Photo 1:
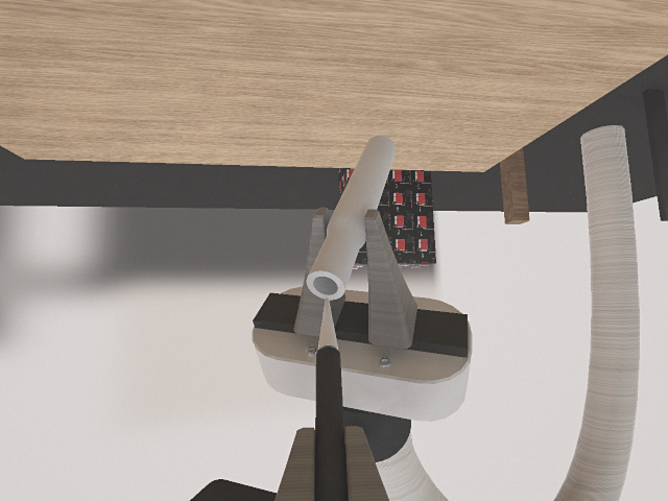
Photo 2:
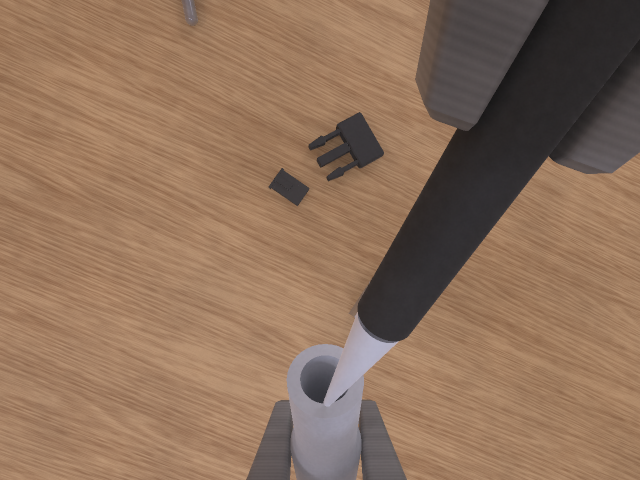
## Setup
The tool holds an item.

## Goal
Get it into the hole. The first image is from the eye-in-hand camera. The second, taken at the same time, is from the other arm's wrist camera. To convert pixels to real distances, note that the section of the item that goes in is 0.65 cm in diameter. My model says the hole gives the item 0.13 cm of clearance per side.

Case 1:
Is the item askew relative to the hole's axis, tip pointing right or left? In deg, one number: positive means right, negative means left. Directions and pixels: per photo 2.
-18

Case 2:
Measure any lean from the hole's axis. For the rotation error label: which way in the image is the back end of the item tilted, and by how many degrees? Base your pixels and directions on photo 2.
Right, 18°

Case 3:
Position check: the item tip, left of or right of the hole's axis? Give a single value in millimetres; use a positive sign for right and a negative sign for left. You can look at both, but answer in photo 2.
+0.3

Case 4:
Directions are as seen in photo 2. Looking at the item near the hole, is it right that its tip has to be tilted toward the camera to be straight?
No

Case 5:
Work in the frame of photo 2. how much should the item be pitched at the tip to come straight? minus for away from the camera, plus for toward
-2°

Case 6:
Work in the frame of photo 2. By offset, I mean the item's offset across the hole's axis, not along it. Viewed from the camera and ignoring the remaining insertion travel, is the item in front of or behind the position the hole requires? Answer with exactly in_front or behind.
in_front

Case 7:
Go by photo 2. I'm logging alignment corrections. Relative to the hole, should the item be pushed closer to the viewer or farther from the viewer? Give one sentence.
It should be pushed farther from the viewer.
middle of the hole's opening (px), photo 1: (325, 285)
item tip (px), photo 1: (327, 299)
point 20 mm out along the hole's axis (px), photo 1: (307, 331)
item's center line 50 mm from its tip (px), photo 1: (330, 442)
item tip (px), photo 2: (327, 402)
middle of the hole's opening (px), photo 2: (325, 378)
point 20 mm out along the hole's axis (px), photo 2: (324, 310)
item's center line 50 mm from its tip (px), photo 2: (516, 117)
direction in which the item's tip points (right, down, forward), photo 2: [-0.29, 0.73, 0.62]
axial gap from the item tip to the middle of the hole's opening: 1.6 mm
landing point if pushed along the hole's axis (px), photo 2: (327, 406)
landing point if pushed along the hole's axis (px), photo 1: (328, 296)
